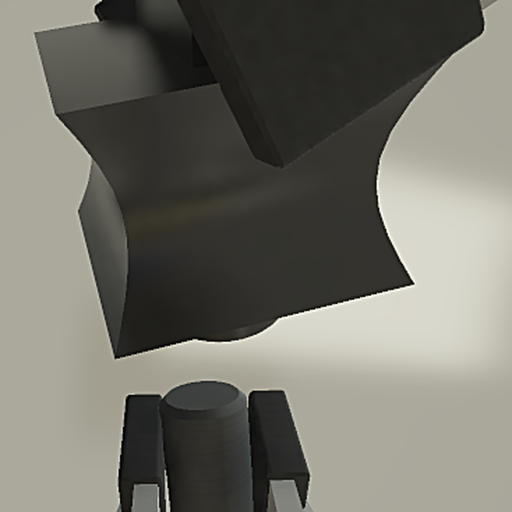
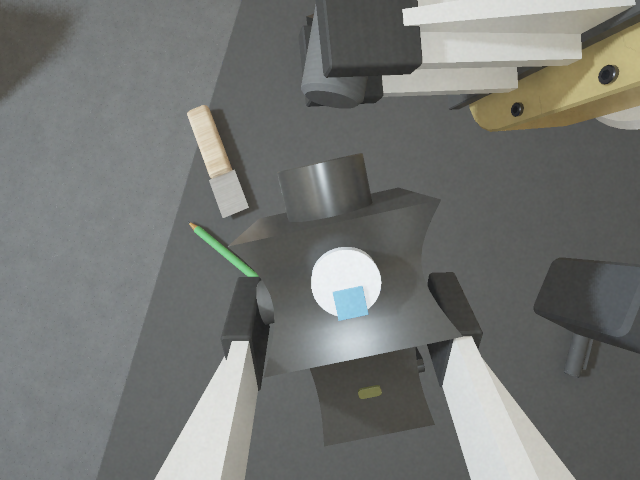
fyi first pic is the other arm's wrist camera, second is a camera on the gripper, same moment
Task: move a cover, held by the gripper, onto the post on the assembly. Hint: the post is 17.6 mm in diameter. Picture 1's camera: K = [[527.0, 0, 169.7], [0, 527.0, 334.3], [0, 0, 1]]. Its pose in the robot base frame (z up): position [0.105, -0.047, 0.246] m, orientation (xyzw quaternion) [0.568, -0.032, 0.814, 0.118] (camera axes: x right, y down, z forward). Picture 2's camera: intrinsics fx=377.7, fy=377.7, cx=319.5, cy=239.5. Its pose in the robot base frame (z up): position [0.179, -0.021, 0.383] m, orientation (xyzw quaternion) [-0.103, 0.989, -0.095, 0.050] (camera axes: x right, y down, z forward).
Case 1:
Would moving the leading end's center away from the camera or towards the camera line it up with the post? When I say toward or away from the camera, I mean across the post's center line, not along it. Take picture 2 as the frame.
away
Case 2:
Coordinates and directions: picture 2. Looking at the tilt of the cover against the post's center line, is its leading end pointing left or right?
left
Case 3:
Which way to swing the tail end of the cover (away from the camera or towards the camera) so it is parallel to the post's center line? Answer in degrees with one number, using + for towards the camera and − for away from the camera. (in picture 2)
5.8
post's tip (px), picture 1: (201, 394)
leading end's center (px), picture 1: (221, 302)
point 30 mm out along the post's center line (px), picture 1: (188, 241)
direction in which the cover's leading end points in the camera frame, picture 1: [0.11, 0.76, 0.64]
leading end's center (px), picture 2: (319, 162)
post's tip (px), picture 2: (331, 100)
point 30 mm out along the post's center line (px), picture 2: (311, 207)
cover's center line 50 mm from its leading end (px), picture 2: (356, 333)
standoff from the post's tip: 17.8 mm
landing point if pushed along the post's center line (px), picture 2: (332, 94)
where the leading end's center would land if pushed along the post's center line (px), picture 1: (228, 390)
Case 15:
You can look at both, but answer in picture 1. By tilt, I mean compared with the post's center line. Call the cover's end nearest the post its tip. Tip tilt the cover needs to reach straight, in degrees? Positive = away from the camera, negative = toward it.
-24.0°
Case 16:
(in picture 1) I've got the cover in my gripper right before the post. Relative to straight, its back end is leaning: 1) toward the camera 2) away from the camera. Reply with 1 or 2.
1
